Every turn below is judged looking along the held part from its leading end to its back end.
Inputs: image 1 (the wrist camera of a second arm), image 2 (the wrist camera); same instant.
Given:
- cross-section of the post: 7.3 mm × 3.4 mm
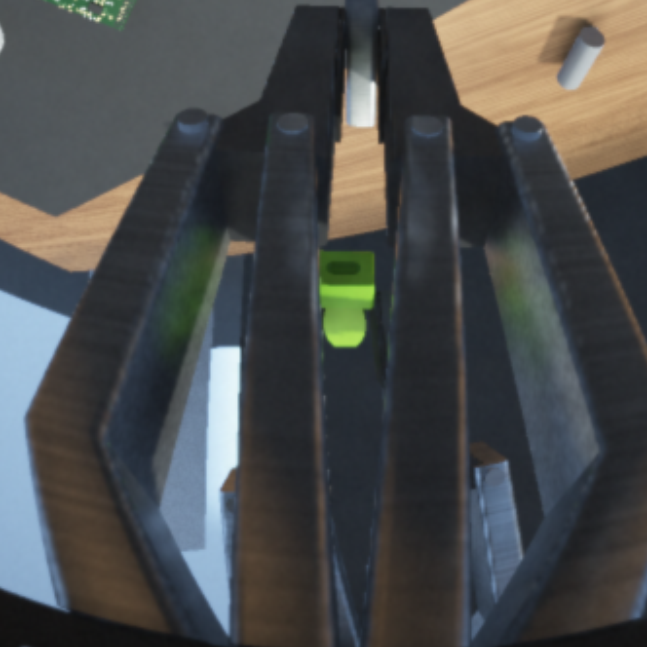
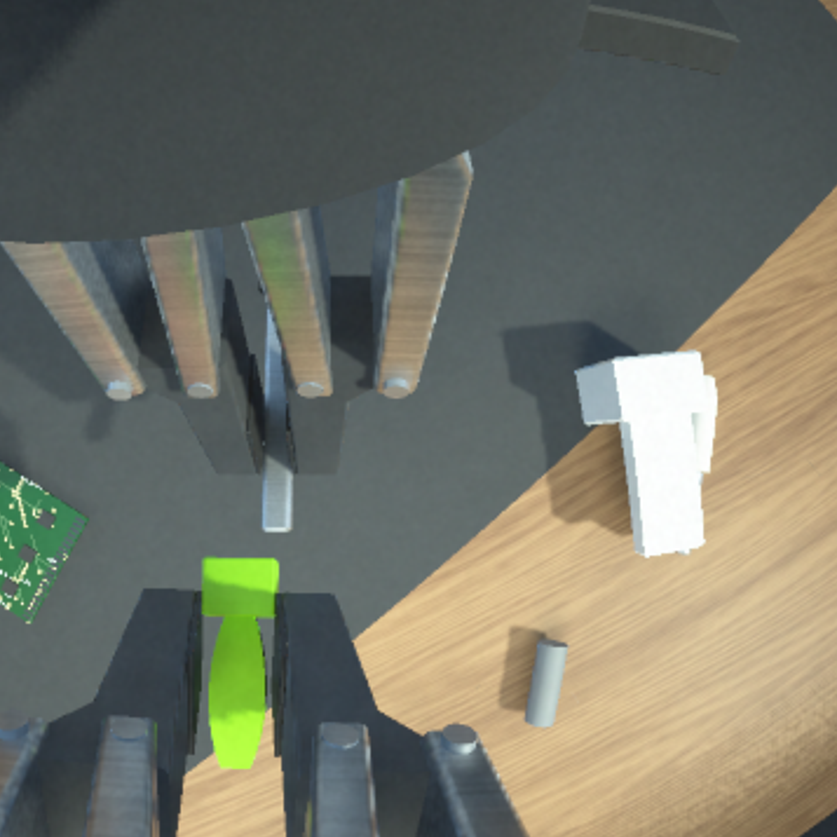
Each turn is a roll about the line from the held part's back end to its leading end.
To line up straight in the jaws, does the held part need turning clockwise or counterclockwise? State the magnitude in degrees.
Counterclockwise, 7 degrees
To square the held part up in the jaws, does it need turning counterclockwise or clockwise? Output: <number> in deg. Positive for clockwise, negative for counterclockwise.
-7
